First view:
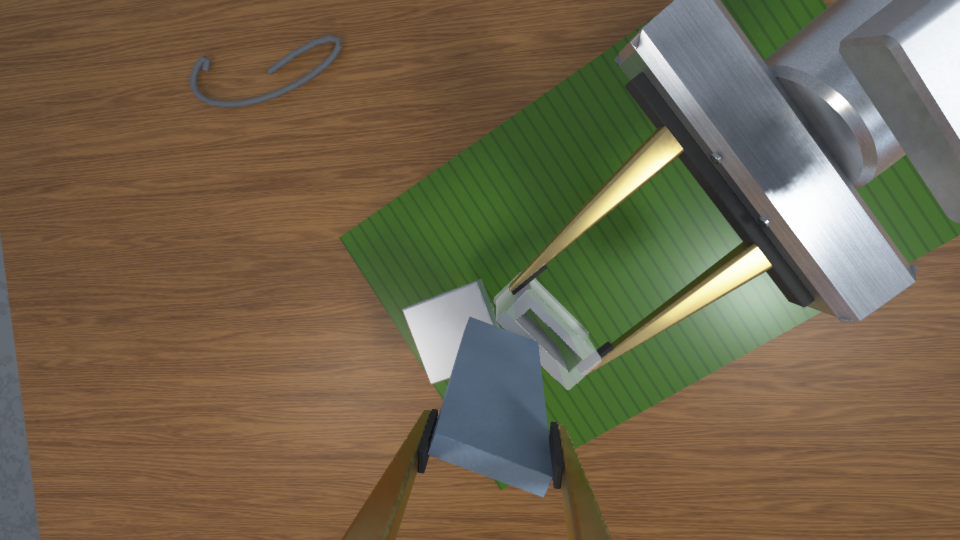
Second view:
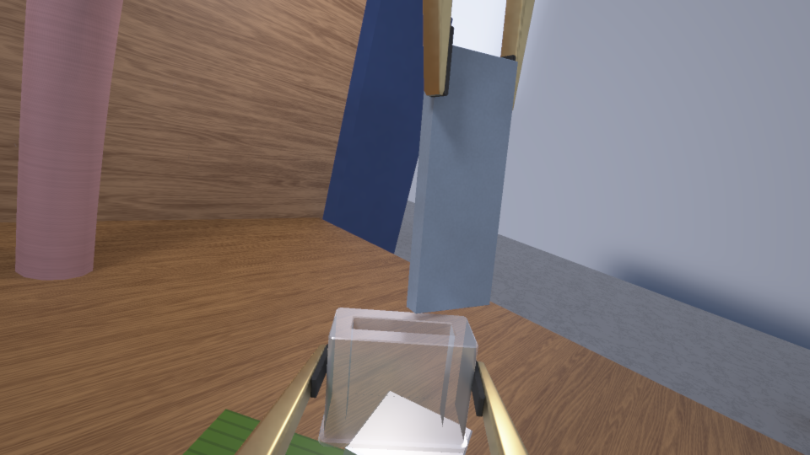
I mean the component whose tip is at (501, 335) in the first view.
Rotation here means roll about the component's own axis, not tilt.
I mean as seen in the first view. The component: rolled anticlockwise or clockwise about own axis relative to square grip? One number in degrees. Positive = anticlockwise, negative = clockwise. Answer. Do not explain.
-16
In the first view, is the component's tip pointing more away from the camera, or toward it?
away
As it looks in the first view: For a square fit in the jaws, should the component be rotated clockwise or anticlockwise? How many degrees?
16 degrees anticlockwise
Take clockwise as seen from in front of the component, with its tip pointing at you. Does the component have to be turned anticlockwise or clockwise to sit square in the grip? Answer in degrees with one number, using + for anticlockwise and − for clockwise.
-16
